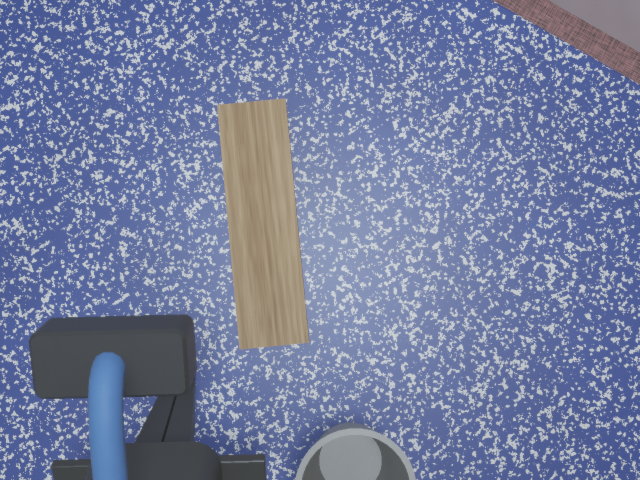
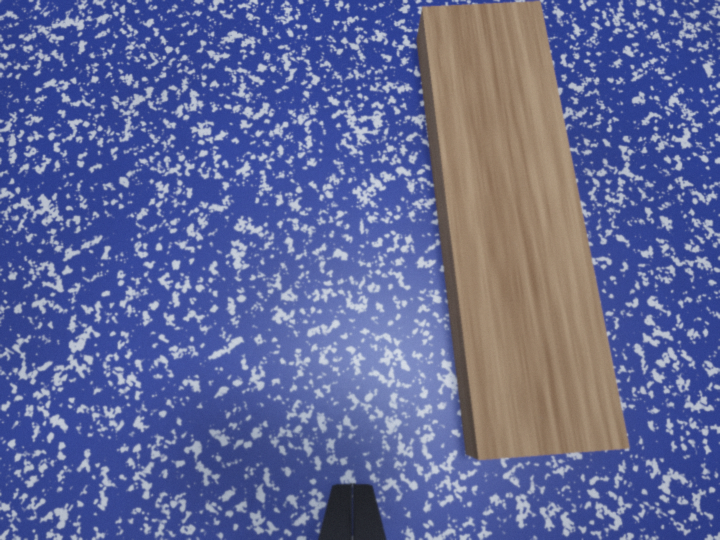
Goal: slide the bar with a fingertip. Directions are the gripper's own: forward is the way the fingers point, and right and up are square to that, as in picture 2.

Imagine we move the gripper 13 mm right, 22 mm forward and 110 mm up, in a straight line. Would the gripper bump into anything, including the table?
No.
